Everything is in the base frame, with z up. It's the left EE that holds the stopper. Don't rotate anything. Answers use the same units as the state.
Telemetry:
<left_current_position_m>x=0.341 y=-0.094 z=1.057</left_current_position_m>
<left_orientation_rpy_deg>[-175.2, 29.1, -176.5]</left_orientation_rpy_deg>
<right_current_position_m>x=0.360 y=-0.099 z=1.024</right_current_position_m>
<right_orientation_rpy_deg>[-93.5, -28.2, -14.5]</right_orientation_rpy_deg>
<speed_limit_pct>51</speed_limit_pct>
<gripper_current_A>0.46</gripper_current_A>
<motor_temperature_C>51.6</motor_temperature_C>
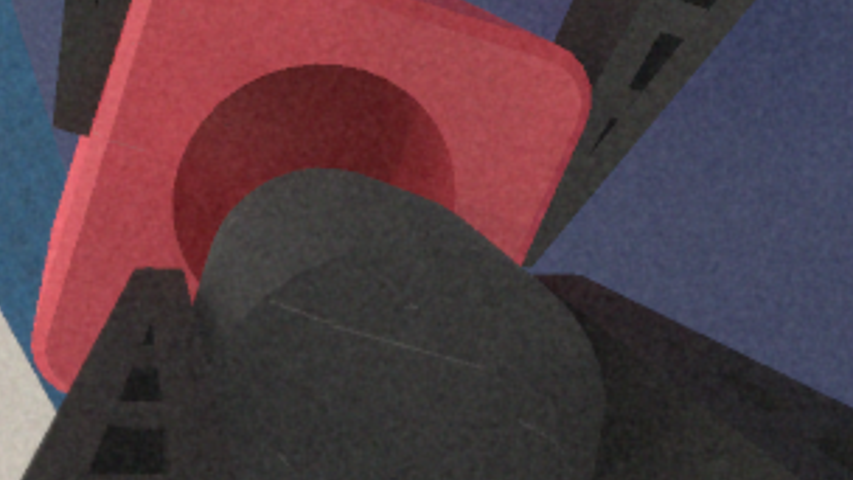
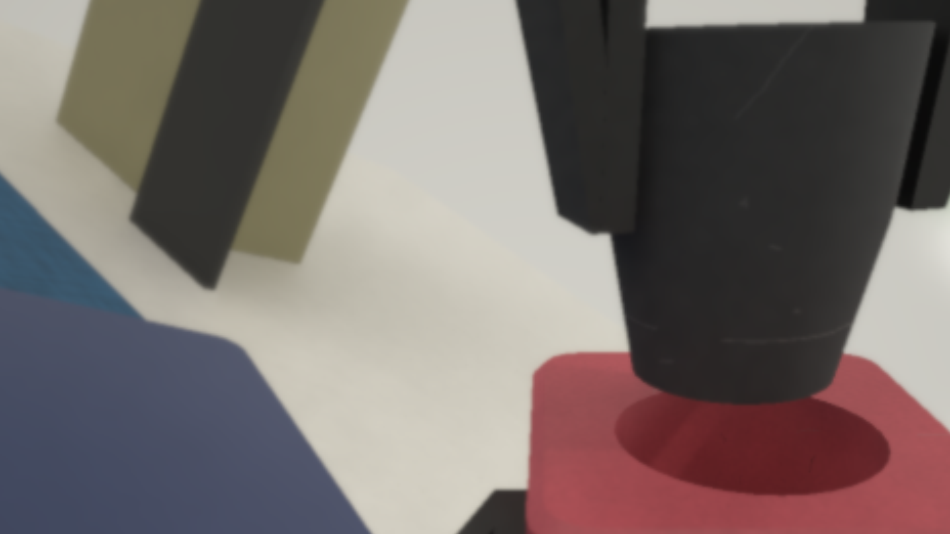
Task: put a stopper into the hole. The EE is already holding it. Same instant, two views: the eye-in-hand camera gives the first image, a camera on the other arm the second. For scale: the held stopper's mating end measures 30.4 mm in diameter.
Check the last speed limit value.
51%

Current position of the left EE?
x=0.341 y=-0.094 z=1.057
